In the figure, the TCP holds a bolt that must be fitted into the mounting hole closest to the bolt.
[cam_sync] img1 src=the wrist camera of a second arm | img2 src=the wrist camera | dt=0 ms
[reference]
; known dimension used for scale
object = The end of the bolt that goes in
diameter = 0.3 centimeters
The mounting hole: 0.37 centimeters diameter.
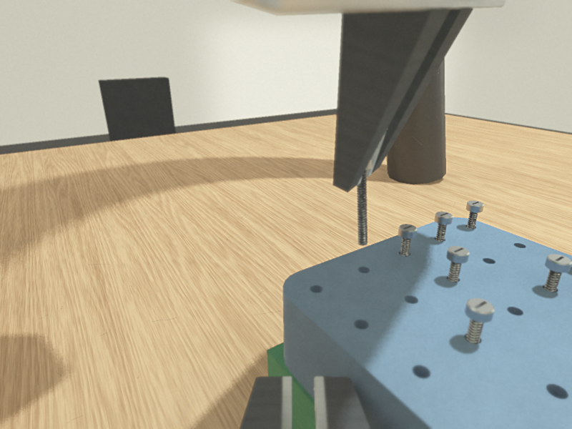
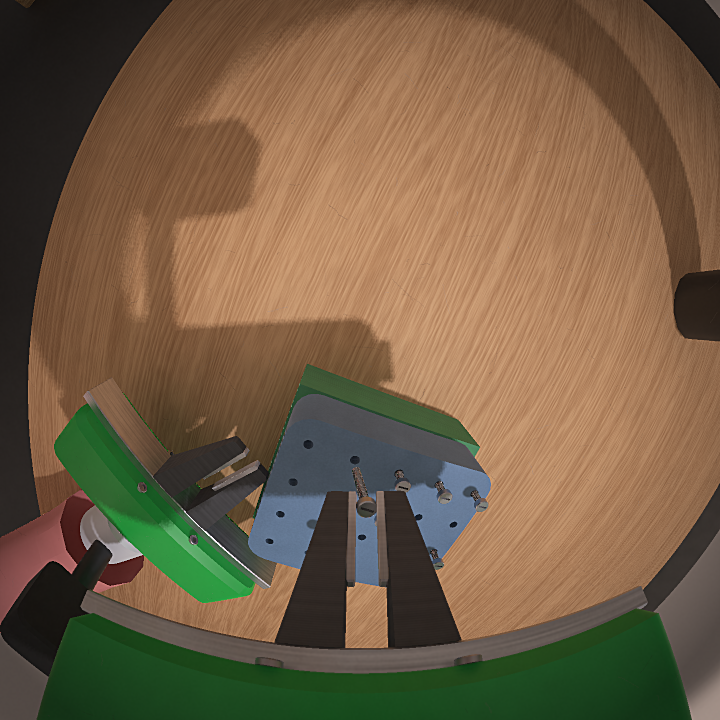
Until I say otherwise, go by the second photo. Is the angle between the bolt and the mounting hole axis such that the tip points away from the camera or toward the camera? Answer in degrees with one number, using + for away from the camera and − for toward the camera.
7

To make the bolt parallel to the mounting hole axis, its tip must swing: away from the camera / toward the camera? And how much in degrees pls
Toward, 7 degrees

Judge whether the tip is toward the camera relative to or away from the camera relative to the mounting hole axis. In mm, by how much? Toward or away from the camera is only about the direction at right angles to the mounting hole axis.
Toward, 1.0 mm

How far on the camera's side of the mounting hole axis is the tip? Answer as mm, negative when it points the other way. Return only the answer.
1.0

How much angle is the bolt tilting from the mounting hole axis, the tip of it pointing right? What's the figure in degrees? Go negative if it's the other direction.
-5

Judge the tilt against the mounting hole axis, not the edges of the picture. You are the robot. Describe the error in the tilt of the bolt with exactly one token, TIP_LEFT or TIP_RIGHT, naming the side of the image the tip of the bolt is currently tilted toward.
TIP_LEFT
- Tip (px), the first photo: (362, 243)
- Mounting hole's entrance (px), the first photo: (363, 269)
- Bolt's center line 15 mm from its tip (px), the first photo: (361, 194)
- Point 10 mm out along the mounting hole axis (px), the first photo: (366, 240)
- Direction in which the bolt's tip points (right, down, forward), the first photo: [0.07, 0.96, 0.28]
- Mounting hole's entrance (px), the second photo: (355, 460)
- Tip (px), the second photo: (356, 470)
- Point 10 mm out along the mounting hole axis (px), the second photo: (356, 475)
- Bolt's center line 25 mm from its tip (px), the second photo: (367, 509)
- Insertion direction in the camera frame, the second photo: [-0.04, -0.25, 0.97]
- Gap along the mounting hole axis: 8.7 mm
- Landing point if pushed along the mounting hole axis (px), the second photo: (354, 457)
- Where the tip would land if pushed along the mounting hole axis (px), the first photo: (360, 268)

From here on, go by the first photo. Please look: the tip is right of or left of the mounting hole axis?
Left

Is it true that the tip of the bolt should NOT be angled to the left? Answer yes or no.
no
